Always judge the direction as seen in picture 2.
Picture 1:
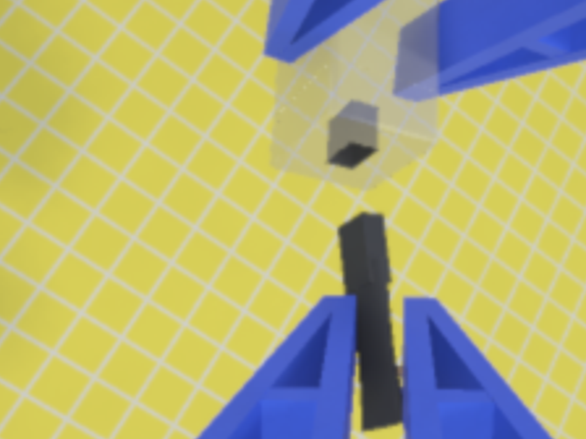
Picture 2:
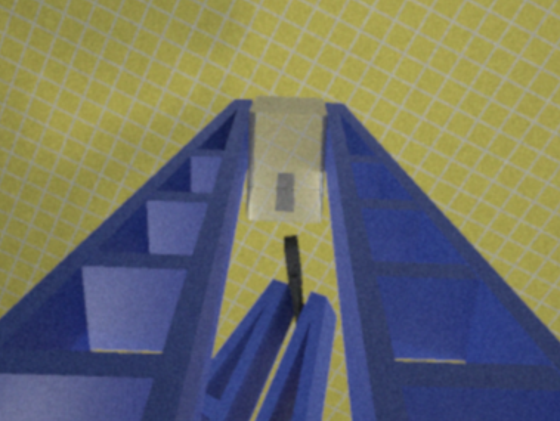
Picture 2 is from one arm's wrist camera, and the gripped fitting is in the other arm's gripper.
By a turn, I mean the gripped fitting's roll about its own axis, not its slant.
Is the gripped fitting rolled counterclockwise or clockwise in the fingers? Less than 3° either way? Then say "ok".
counterclockwise
